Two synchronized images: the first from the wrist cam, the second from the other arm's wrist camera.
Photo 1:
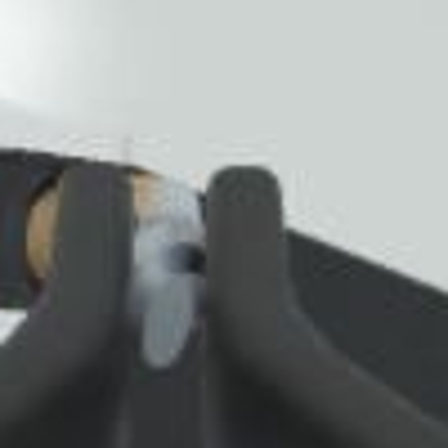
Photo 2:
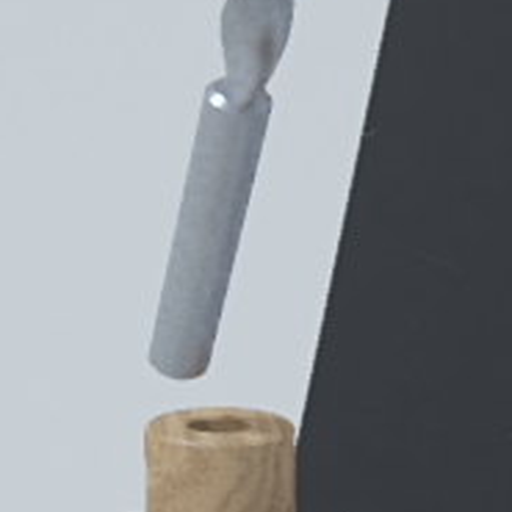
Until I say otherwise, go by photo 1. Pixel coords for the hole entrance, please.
[147, 243]
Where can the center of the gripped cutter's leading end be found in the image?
[170, 205]
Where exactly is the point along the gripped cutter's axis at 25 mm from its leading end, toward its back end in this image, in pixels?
[169, 233]
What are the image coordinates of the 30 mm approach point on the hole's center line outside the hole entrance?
[283, 253]
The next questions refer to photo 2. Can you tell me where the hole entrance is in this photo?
[219, 423]
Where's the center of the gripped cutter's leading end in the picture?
[177, 364]
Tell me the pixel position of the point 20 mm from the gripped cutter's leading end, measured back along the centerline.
[215, 196]
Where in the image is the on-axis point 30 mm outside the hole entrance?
[221, 125]
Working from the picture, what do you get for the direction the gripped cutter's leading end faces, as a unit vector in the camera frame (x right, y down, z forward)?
[-0.16, 0.76, 0.63]
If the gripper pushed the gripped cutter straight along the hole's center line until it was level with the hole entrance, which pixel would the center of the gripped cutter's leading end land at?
[177, 426]
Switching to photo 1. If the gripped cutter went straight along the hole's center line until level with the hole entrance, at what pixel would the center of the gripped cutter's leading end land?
[144, 204]
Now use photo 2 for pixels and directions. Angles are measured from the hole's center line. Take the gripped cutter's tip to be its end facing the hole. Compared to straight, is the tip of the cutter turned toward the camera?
No
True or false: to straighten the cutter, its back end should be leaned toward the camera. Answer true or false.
false
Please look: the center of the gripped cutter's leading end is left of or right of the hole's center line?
Left
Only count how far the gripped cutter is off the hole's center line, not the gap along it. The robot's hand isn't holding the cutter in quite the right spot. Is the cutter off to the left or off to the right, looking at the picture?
It's off to the left.
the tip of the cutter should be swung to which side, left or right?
right
